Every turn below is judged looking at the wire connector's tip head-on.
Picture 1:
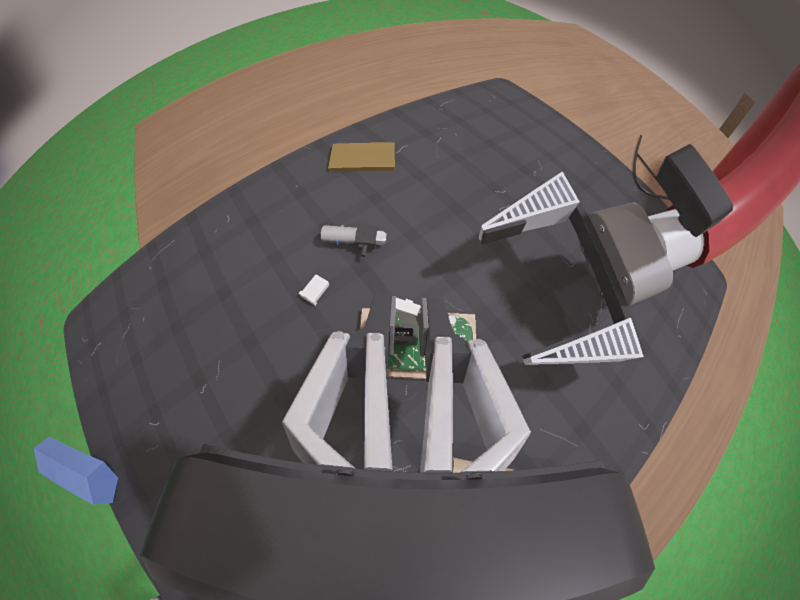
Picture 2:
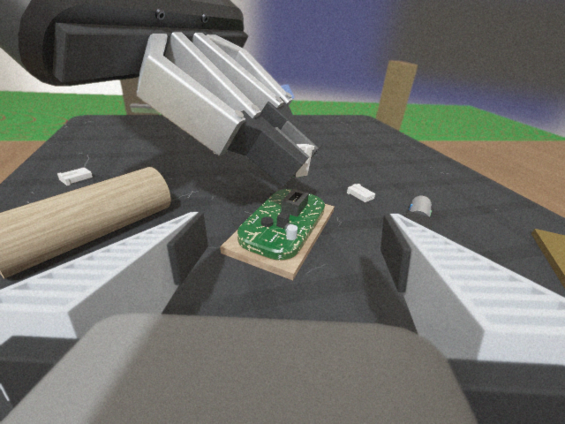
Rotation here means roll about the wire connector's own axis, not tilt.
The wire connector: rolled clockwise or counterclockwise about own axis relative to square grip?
counterclockwise

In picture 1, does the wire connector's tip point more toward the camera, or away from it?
away

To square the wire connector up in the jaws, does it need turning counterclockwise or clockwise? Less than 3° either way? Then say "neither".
clockwise
